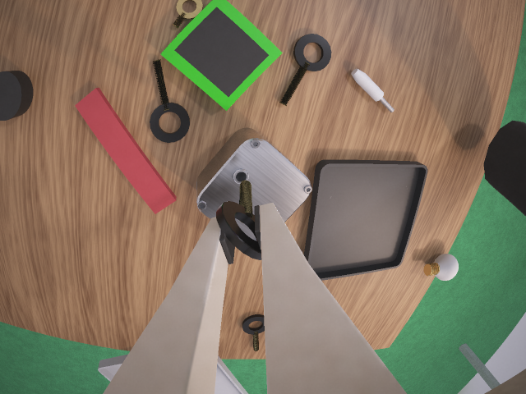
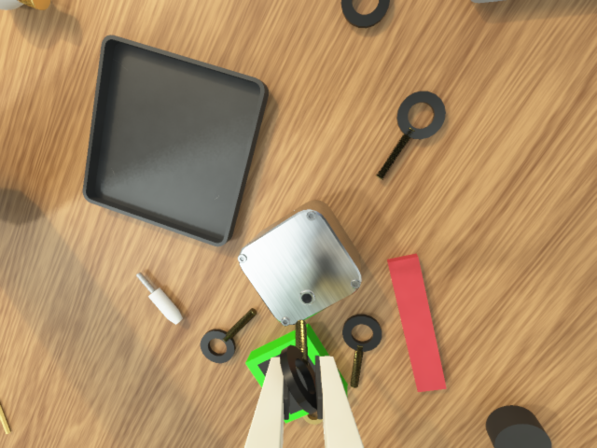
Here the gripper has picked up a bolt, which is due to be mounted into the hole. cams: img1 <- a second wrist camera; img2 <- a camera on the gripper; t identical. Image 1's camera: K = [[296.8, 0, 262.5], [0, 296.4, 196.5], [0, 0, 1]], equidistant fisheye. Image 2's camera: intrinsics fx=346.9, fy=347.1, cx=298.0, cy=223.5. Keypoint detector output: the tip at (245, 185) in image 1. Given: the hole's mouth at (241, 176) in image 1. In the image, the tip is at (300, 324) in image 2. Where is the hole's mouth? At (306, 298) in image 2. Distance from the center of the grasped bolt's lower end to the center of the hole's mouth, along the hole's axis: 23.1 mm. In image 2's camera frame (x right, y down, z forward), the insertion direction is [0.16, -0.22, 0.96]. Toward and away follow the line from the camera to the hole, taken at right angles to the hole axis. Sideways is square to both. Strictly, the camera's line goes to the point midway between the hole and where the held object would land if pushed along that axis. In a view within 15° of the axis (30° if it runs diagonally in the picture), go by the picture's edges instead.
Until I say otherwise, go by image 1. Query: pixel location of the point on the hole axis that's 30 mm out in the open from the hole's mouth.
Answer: (250, 197)
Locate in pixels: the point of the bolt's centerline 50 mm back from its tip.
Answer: (246, 240)
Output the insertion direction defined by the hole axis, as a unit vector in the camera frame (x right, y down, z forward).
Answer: [-0.21, -0.40, 0.89]
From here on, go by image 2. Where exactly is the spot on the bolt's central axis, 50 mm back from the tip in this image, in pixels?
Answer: (301, 391)
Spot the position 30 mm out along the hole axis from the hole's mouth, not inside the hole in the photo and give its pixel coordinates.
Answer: (298, 324)
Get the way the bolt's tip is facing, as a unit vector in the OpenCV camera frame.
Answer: [0.00, -0.23, 0.97]
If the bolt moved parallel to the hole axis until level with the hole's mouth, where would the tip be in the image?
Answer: (307, 304)
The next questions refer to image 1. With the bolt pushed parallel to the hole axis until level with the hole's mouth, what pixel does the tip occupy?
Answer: (239, 170)
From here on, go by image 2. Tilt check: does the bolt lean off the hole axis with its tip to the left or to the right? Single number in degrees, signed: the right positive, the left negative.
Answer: -9
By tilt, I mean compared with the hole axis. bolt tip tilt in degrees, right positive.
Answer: -9
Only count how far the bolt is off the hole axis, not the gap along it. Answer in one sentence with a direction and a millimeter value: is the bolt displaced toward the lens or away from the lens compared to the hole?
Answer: It is displaced 3.8 mm away from the lens.
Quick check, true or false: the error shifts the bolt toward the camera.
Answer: False
